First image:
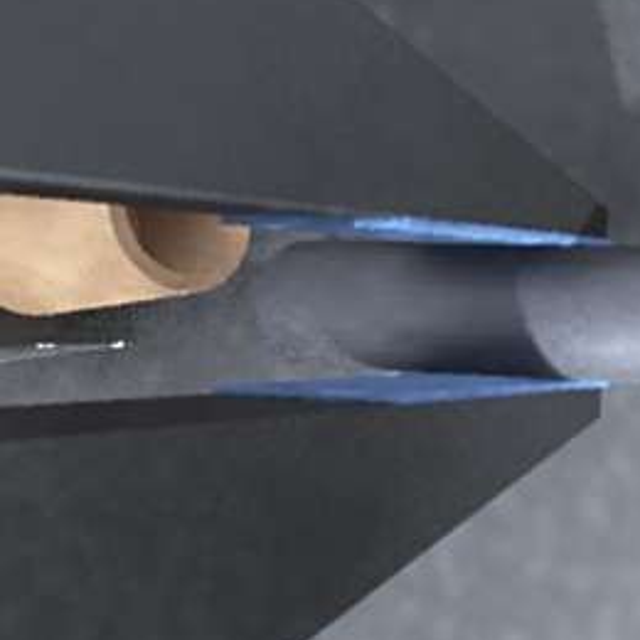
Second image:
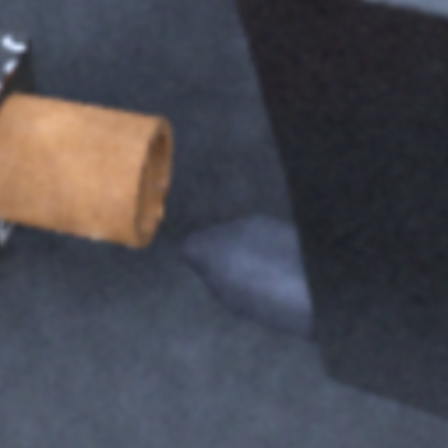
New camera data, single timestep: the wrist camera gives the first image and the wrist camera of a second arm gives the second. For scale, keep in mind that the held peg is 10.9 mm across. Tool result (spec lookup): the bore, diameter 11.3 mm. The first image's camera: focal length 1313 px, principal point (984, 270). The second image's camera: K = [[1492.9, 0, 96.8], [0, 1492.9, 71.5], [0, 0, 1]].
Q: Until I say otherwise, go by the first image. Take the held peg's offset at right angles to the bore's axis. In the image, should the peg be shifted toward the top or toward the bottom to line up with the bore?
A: Toward the top
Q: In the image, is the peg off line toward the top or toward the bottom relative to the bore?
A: Toward the bottom
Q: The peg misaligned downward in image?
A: Yes
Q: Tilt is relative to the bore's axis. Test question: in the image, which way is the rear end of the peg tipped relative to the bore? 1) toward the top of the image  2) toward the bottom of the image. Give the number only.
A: 2
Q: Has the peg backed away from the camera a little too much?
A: No
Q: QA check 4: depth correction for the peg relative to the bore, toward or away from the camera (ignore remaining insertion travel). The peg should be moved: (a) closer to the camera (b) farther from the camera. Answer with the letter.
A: b
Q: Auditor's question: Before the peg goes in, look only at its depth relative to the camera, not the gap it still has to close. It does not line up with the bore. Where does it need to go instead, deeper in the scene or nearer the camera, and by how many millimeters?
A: Deeper in the scene, 1.9 mm
